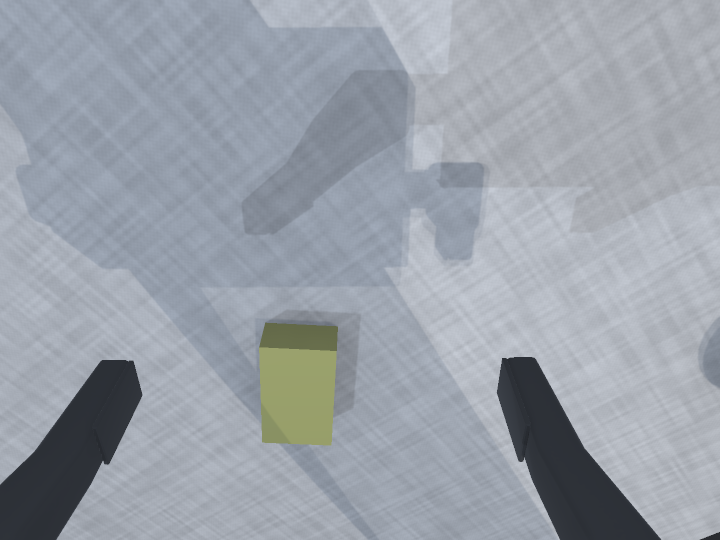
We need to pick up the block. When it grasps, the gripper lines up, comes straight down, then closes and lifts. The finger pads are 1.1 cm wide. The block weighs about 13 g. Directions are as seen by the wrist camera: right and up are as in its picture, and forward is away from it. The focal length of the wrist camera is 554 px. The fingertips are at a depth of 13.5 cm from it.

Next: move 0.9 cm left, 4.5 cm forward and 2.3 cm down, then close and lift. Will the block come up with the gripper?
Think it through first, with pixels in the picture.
Open fingertips: [167, 421] and [437, 419]
Their height above the table: 2.1 cm
Way in: clear.
Between the pads: nothing. They close 0.8 cm short of it.
Answer: No.

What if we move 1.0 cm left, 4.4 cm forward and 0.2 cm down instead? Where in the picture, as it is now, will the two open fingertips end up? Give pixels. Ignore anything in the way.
[163, 356] and [434, 354]

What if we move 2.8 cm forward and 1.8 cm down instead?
[176, 420] and [475, 418]

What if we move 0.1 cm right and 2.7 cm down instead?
[142, 487] and [503, 485]
